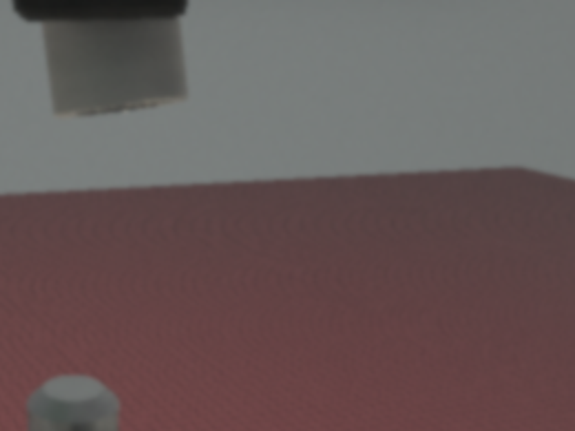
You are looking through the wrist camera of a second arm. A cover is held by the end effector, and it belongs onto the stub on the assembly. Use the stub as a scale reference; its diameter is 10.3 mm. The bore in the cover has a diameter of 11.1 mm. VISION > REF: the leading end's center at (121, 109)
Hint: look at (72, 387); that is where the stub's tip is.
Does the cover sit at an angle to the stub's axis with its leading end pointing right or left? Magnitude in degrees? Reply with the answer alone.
Right, 7.8°
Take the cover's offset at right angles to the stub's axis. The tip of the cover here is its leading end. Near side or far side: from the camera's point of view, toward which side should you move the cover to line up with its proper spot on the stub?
Near side
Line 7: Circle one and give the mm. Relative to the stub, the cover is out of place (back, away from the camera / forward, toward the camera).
Back, away from the camera, 8.5 mm
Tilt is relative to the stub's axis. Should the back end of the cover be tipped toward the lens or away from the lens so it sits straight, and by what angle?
Toward the lens, 12.1°
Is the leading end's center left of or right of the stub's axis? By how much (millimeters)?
Right, 5.0 mm
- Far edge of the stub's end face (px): (73, 375)
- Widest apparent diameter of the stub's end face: 60 px
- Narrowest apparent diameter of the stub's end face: 26 px
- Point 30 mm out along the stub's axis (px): (72, 115)
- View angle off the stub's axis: 64.6°
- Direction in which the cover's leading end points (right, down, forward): [0.13, 0.97, 0.19]
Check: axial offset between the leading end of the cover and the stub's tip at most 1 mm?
No
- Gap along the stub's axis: 29.2 mm
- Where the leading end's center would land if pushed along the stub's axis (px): (116, 357)
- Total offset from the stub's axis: 9.8 mm
